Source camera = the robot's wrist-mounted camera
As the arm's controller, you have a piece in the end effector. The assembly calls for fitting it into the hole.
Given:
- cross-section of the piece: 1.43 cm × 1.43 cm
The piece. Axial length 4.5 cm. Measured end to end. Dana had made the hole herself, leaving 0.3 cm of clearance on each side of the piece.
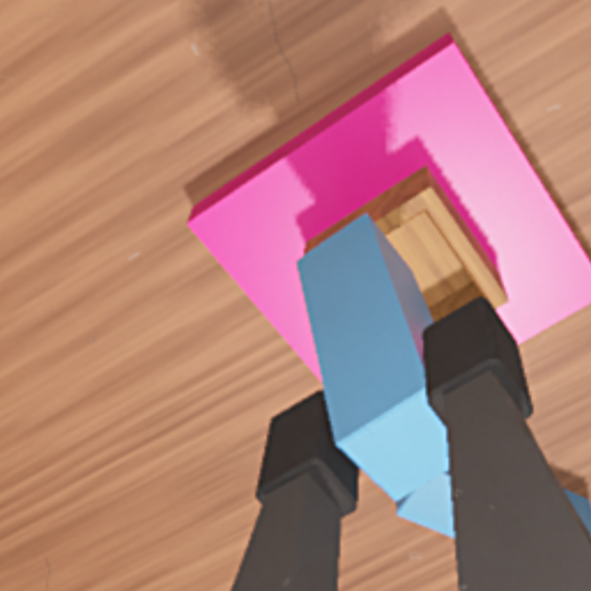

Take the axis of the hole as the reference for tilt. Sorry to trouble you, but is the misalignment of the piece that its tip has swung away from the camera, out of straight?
No

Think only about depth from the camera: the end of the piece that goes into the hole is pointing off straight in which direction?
Toward the camera

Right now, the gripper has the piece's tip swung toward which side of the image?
Left

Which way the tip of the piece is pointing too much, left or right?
It points too much to the left.

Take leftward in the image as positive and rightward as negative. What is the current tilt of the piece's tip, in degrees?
8.1°

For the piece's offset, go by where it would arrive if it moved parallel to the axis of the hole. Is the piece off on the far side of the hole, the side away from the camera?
No

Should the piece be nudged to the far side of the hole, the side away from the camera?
Yes

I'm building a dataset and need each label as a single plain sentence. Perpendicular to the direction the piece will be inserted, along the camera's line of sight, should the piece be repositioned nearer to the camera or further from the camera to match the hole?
It should be repositioned further from the camera.

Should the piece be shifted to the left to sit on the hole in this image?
No

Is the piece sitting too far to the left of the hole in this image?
Yes
